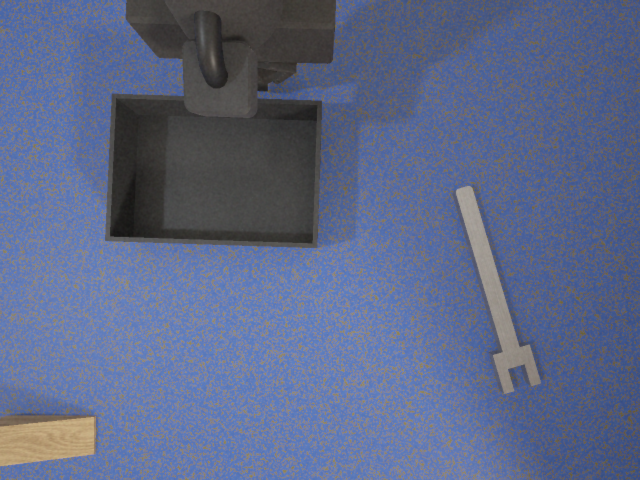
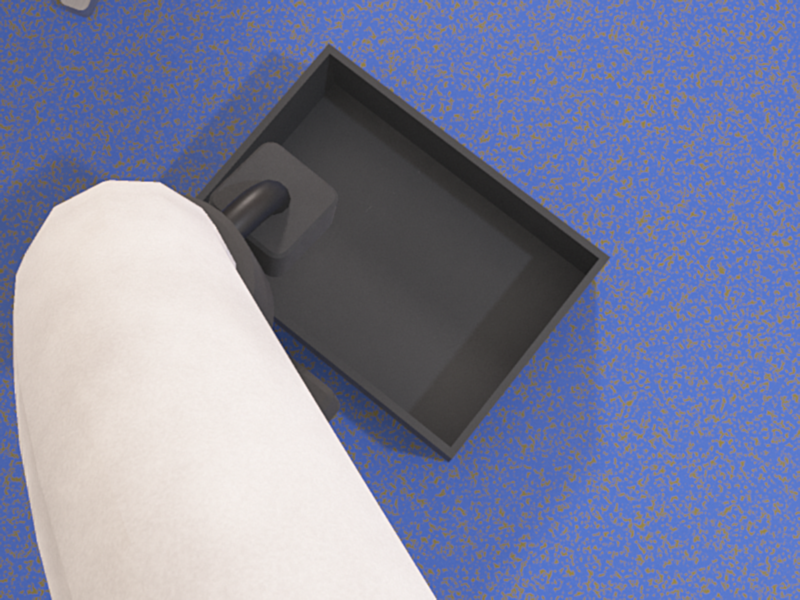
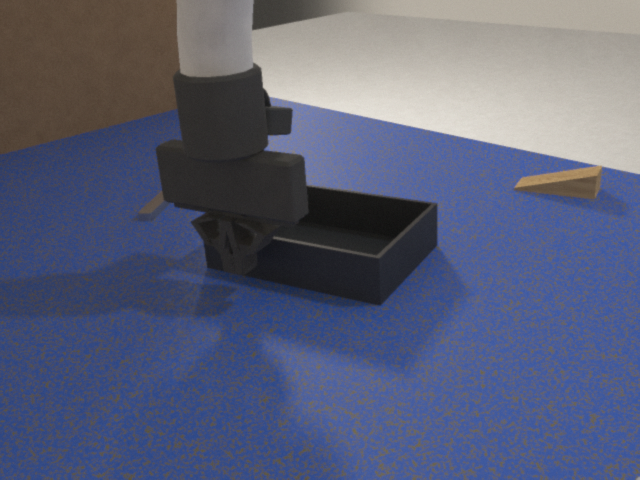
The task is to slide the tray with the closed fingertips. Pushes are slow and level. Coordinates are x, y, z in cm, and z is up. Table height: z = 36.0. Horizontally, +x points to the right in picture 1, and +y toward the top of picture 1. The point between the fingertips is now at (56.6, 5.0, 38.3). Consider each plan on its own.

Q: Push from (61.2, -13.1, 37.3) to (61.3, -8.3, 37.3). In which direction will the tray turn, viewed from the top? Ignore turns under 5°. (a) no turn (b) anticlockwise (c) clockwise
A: b

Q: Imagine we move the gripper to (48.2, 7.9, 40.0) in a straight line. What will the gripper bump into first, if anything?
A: Nothing

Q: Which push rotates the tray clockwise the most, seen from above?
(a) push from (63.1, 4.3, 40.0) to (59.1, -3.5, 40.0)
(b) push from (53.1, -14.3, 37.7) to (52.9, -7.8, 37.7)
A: (a)

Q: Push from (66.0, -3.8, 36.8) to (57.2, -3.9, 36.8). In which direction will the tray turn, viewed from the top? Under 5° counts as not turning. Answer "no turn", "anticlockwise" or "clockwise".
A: no turn

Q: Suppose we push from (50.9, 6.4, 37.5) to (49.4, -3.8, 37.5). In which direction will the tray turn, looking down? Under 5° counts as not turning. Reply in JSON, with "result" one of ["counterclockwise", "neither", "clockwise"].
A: {"result": "counterclockwise"}

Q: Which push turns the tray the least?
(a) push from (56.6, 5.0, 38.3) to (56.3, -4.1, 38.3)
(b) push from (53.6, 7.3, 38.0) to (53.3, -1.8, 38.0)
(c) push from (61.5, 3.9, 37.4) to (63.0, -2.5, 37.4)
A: (b)

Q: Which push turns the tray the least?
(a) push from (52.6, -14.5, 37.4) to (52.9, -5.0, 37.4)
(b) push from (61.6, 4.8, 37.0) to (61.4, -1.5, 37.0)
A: (a)
